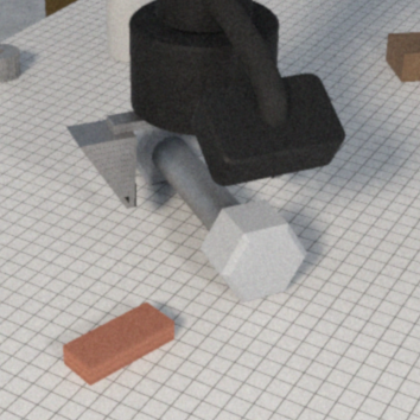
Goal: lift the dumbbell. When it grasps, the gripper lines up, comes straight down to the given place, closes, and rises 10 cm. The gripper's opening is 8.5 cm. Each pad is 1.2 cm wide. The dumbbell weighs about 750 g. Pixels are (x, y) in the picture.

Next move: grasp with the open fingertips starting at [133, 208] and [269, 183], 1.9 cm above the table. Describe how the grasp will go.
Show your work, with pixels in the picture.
Way in: clear.
The fingers overlap it by 1.5 cm from their tips.
Width at the pads: 2.4 cm
Once gripped, the pads press on it head-on.
Weight: about 750 g
Center of mass: [202, 191], 0.1 cm horizontally from the middle of where it's gripped
The pads can hold that.
Answer: It's held firmly, and lifts cleanly.
